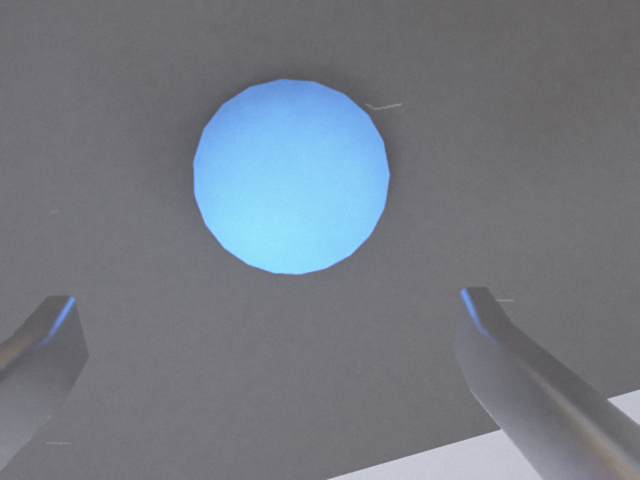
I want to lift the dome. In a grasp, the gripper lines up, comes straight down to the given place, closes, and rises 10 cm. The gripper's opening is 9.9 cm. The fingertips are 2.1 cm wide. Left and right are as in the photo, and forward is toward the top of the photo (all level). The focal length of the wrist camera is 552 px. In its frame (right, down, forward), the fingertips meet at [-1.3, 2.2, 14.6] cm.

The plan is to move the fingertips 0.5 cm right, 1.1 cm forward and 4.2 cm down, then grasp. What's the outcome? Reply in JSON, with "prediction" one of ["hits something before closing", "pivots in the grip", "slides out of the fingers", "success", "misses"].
{"prediction": "slides out of the fingers"}
